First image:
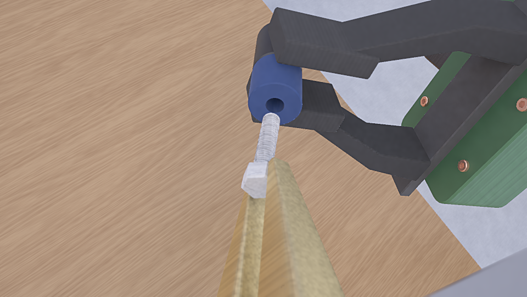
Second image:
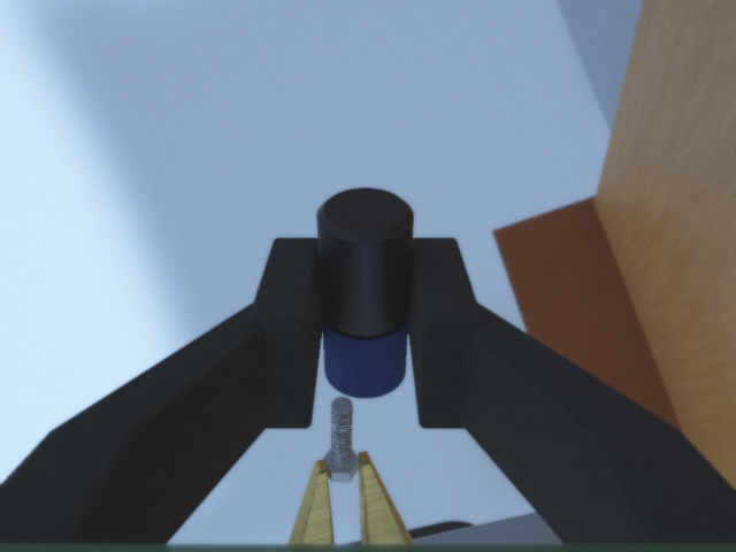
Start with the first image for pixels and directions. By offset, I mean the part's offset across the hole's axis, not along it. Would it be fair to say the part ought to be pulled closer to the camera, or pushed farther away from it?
pushed
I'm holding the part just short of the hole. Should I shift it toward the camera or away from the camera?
I should shift it away from the camera.
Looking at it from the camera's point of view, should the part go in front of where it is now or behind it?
behind
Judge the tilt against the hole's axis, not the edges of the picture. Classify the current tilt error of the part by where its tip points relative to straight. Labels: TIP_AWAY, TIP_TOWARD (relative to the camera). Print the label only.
TIP_AWAY
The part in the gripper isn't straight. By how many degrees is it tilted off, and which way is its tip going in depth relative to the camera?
3°, tip away from the camera
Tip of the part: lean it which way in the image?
Left
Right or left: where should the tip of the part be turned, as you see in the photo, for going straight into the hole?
left
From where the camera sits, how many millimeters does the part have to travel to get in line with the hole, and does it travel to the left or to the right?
0.7 mm, to the right
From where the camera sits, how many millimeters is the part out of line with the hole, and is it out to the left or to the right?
0.7 mm, to the left
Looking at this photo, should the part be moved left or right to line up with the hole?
It should be moved right.
